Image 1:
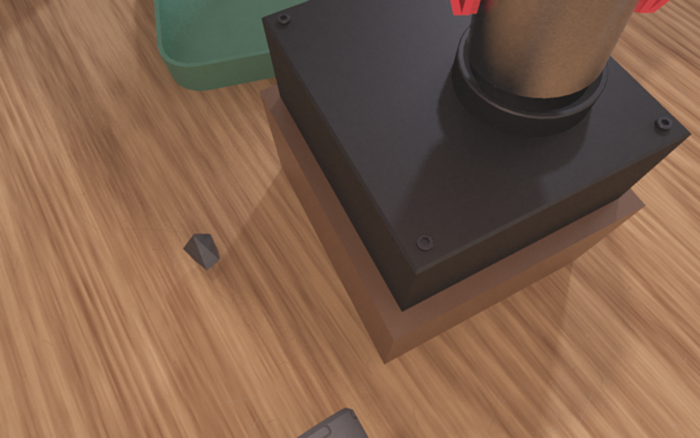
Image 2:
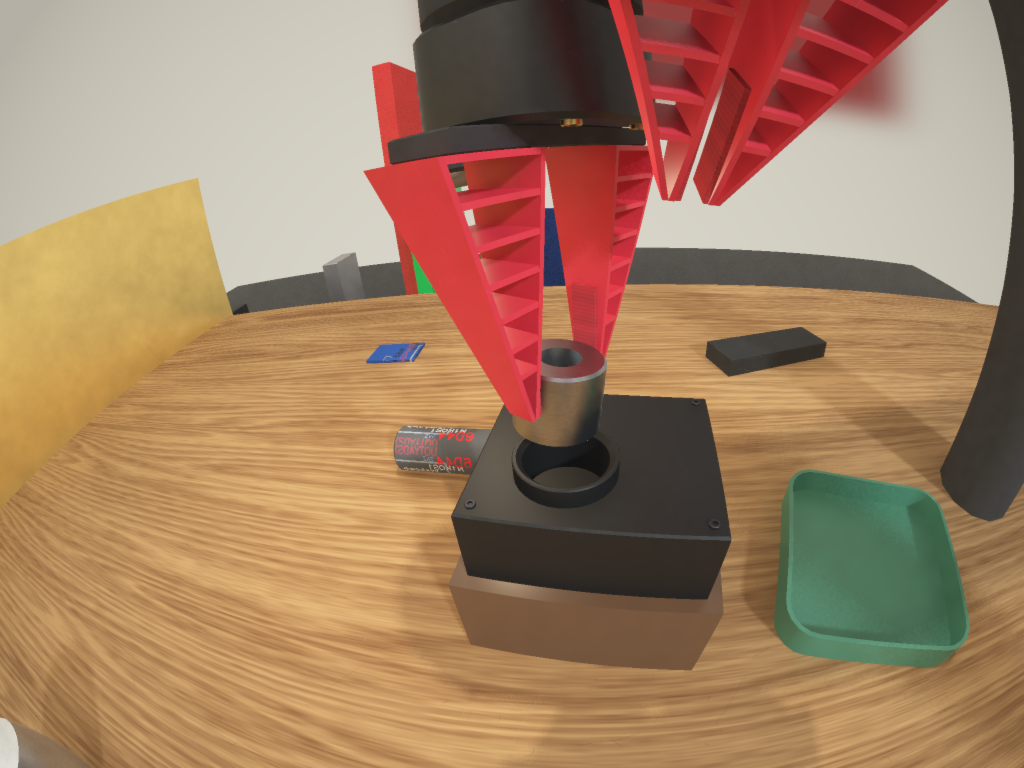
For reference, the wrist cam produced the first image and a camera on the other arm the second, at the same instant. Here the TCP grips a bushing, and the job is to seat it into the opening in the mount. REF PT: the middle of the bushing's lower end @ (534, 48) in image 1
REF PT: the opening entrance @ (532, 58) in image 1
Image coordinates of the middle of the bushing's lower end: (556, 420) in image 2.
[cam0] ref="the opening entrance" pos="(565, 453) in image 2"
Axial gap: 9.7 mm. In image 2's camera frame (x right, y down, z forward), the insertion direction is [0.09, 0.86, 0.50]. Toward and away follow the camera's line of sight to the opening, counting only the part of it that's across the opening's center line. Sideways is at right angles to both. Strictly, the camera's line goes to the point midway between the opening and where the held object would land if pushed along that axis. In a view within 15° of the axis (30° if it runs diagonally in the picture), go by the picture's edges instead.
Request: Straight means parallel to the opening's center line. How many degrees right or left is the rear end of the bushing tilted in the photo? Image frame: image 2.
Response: 6° right.
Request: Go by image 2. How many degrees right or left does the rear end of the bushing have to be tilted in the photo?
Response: 6° left.
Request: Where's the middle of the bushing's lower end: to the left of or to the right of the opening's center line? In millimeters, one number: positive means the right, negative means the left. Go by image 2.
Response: -3.0
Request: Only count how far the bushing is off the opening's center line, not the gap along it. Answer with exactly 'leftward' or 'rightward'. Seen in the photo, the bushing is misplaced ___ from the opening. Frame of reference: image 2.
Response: leftward
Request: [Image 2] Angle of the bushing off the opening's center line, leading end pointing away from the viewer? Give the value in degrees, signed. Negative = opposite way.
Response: -1
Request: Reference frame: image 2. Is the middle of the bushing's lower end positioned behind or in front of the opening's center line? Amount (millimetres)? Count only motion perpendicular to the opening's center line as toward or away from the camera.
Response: behind, 7.4 mm
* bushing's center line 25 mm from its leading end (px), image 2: (560, 357)
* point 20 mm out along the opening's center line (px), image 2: (564, 407)
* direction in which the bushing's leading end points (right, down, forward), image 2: [-0.01, 0.87, 0.50]
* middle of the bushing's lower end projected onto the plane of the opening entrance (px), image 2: (556, 441)
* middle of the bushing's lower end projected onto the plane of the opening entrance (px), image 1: (520, 78)
